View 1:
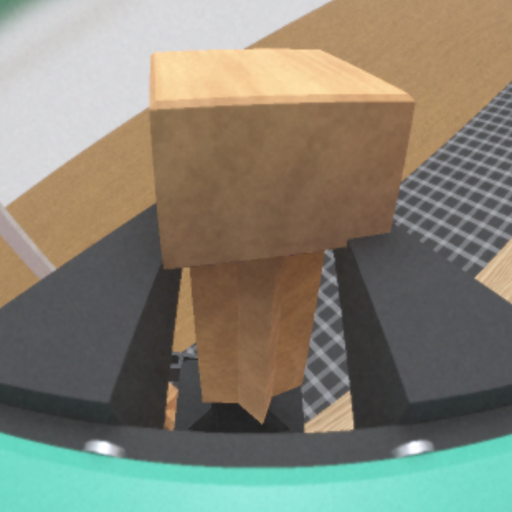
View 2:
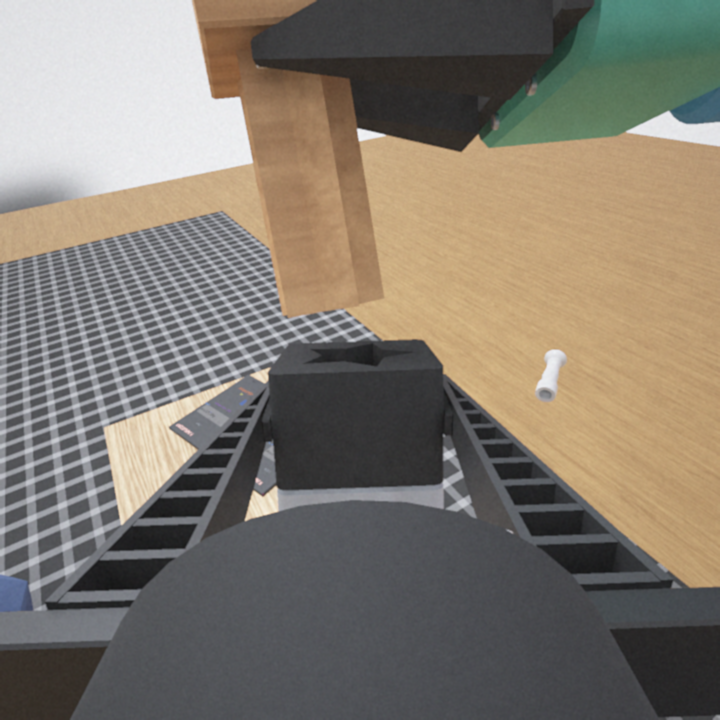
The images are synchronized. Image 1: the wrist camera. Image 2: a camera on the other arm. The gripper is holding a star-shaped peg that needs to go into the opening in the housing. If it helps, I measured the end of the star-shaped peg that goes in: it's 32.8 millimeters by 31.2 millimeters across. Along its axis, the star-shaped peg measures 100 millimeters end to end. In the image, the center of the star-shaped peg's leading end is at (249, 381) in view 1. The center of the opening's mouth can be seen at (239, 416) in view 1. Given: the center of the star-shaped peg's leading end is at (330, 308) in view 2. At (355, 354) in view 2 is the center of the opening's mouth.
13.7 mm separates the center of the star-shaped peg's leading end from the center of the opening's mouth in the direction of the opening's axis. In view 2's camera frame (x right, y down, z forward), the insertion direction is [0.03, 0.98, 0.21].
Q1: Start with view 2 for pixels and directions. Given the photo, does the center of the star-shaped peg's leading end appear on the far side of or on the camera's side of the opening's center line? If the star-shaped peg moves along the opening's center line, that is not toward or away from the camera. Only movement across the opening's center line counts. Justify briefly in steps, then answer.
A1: View 2: tip at (330, 308), opening at (355, 354)
View 1: tip at (249, 381), opening at (239, 416)
Let g be the gap along the axis, d the offset away from view 2's camera, and s the offset to the right in view 2
s ≈ -7.0 mm
In view 2 it looks 14.2 mm out along the axis: 0.98 g + 0.2 d = 14.2
In view 1 it looks 4.9 mm across the axis (right is positive): 1.0 d - 0.09 s = 4.9
Solving: g = 13.6 mm, d = 4.3 mm
=> Far side
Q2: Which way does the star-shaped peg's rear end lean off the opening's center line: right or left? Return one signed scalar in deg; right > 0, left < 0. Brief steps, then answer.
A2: Tip at (330, 308)
50 mm back along its center line: (299, 136)
If it were straight, that would be at (322, 131)
The difference has a component of 23.1 px left
At about 3.52 px/mm, that's 23.1 / 3.52 = 6.6 mm
Its rear end leans asin(6.6 / 50) = 8° that way, so its tip points right
=> -8
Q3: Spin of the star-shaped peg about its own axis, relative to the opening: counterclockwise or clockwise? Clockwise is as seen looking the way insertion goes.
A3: Counterclockwise
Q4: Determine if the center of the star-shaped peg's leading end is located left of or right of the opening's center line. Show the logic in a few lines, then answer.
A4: Tip at (330, 308), opening at (355, 354)
Gap along the axis ≈ 13.7 mm
Pushed straight in, it lands at (332, 352)
Its miss has a component of 22.9 px left
Scale that way ≈ 3.27 px/mm
Offset = 22.9 / 3.27 = 7.0 mm
=> Left
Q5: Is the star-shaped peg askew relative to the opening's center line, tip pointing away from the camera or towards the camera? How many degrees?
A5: Towards, 3°
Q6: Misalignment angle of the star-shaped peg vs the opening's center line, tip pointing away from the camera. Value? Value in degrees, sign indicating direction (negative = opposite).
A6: -3
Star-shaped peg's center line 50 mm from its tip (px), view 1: (253, 267)
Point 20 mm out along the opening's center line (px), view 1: (235, 392)
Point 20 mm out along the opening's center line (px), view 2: (353, 287)
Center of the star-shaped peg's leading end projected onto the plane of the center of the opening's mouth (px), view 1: (250, 398)
